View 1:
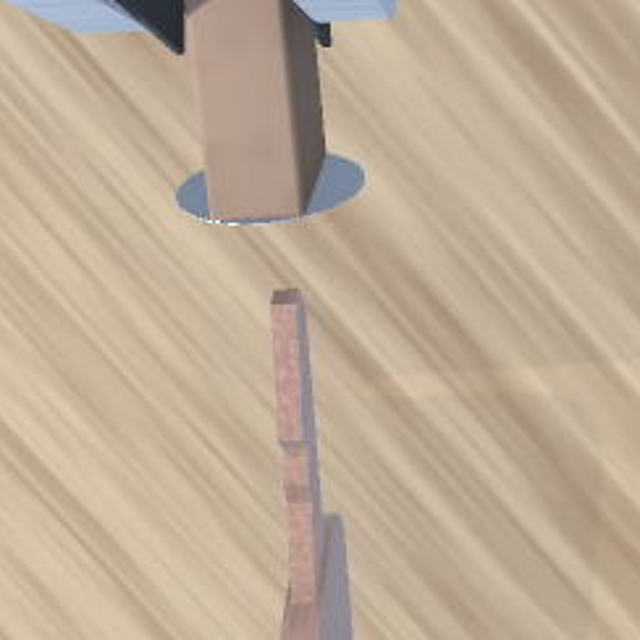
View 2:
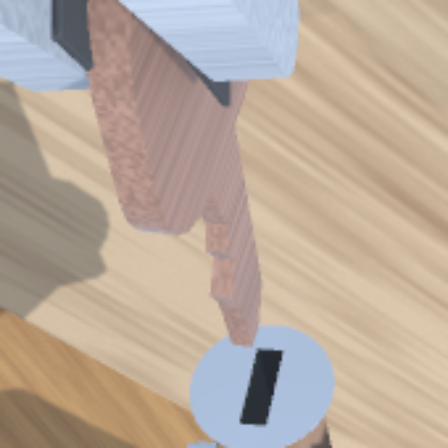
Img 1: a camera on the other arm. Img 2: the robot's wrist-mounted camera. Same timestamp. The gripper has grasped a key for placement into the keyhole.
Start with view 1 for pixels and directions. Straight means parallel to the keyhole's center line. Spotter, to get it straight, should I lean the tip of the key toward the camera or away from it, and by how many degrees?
Away from the camera, 3°
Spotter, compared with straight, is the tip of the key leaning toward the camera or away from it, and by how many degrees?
Toward the camera, 3°
